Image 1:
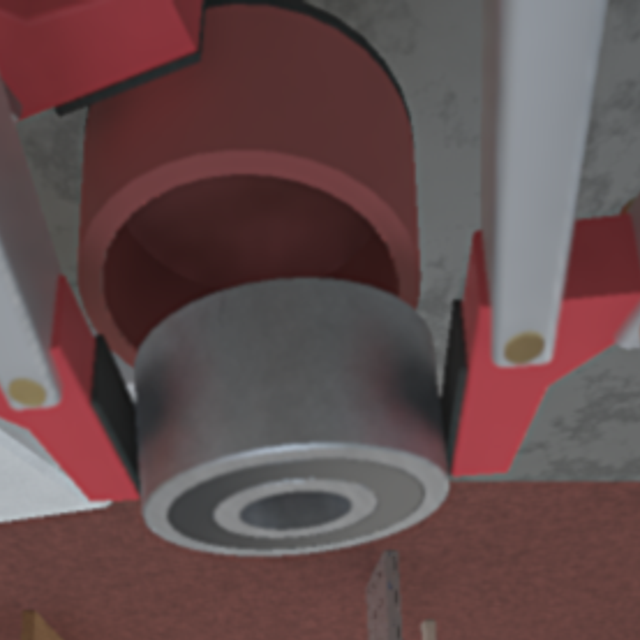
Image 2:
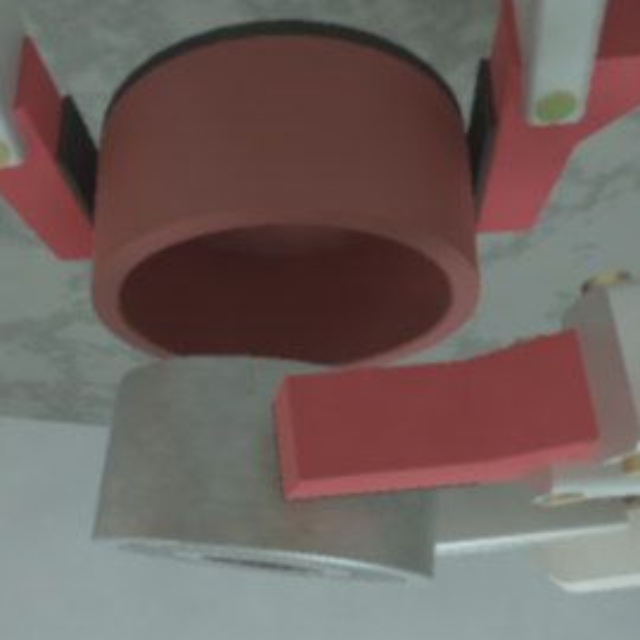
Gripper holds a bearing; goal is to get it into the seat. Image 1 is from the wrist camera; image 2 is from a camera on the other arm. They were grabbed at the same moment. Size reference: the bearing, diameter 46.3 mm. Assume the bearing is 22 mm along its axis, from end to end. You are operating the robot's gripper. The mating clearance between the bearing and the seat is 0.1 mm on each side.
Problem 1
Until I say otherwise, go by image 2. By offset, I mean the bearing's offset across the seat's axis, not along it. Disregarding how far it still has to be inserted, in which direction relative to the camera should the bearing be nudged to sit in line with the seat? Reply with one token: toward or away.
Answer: toward
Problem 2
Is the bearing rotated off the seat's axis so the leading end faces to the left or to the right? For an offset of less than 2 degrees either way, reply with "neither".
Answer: Right
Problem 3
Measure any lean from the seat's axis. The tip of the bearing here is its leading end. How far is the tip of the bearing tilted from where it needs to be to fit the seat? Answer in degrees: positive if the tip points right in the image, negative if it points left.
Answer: +7°
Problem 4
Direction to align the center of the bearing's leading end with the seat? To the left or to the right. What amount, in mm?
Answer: 0.9 mm right
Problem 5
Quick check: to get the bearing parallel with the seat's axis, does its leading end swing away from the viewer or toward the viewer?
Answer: Away
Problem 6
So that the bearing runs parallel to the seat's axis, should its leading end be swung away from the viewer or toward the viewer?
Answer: Away
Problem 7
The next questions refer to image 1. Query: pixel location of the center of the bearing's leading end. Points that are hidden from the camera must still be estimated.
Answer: (284, 376)
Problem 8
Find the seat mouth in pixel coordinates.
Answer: (250, 305)
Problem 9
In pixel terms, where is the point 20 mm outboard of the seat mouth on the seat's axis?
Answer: (250, 418)
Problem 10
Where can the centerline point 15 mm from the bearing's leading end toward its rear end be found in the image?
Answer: (291, 468)
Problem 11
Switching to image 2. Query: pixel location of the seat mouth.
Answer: (285, 313)
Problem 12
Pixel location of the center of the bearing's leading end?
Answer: (280, 412)
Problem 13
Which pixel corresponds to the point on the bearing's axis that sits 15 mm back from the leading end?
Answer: (268, 515)
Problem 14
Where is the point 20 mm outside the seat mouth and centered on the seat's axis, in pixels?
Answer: (287, 449)
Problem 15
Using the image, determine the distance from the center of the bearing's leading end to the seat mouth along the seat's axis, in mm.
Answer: 13.1
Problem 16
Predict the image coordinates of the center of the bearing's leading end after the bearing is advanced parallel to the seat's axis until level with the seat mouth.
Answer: (279, 327)
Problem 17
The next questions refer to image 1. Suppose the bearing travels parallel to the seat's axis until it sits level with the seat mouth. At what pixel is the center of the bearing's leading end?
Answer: (283, 302)
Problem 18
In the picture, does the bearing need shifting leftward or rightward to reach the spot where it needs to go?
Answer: It needs shifting leftward.
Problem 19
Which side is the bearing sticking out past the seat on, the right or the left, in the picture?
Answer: right
